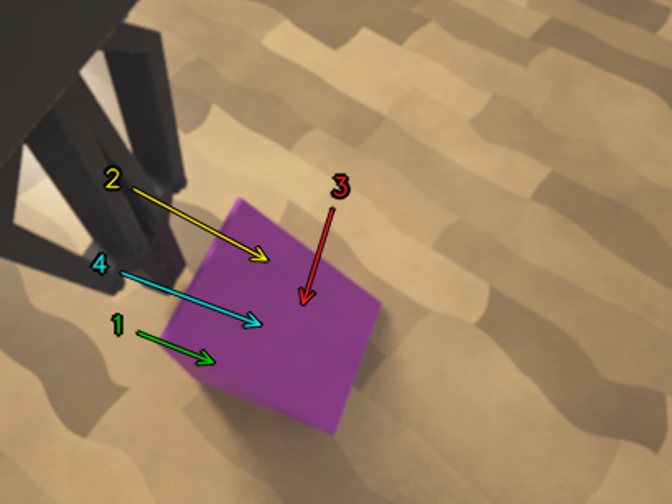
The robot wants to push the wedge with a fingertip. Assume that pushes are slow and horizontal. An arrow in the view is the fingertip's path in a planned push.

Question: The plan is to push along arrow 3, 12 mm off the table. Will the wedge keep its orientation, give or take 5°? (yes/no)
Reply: no
